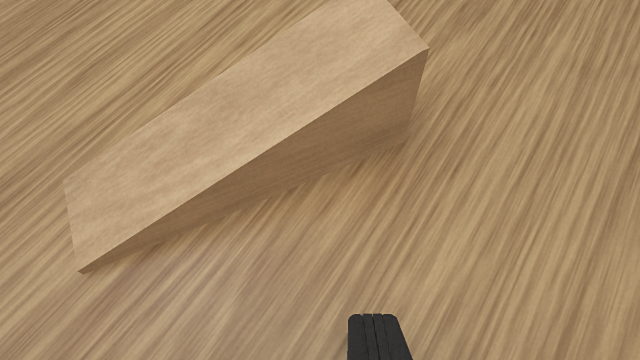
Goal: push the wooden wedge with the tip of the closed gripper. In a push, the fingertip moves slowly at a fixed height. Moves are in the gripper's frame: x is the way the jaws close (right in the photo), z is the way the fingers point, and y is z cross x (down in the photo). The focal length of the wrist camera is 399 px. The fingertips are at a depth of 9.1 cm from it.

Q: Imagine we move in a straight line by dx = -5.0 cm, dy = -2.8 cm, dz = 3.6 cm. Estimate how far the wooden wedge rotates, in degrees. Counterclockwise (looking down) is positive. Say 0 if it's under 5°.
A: -22
